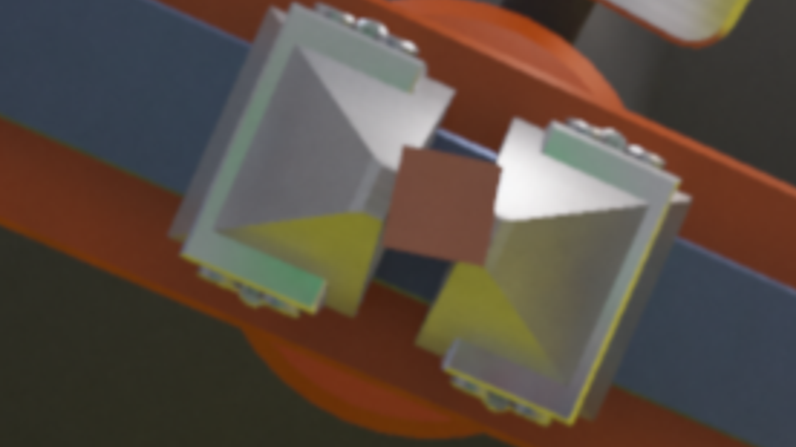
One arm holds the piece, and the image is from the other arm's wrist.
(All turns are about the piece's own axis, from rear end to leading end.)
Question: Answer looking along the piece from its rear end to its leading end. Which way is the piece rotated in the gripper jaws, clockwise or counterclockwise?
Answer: Clockwise
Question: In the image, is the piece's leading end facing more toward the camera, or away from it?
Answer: Toward
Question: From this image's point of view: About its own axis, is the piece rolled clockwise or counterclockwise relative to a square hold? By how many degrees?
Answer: Counterclockwise, 12°
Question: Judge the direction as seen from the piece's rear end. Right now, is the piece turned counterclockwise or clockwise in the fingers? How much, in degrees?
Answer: Clockwise, 12°
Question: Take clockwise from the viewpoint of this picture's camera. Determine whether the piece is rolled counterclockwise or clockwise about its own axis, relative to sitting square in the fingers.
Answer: Counterclockwise
